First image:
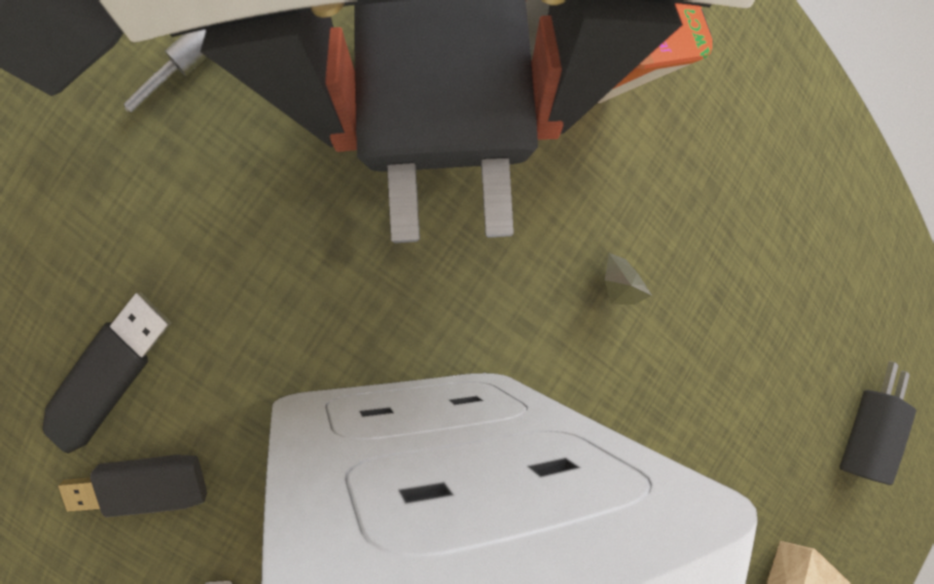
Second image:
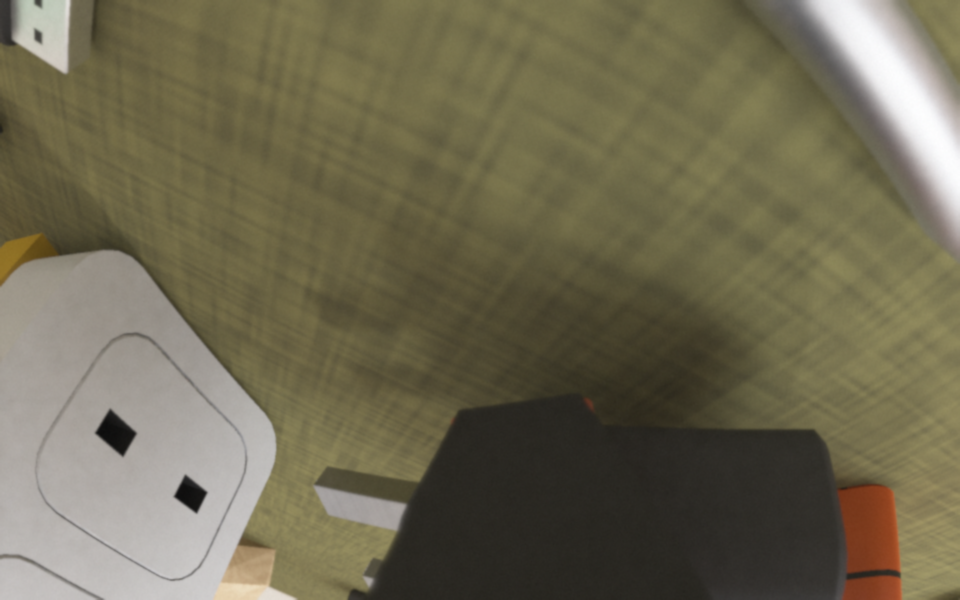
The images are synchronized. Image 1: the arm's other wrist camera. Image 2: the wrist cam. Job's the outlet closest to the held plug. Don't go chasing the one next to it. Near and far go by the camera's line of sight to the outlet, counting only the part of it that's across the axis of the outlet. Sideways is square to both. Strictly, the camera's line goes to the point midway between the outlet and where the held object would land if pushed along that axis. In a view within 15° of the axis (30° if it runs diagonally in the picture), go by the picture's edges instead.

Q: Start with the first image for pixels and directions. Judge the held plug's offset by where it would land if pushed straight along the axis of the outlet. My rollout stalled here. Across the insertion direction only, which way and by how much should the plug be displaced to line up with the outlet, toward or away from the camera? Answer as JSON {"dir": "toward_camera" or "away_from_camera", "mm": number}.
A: {"dir": "toward_camera", "mm": 3.6}

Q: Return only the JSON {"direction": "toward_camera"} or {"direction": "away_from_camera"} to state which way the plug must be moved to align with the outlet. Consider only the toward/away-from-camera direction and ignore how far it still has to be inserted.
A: {"direction": "toward_camera"}

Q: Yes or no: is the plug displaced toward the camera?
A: No

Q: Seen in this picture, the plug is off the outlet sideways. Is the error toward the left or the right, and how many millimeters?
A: Toward the right, 9.4 mm

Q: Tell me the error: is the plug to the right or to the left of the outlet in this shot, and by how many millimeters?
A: To the right, 9.4 millimeters
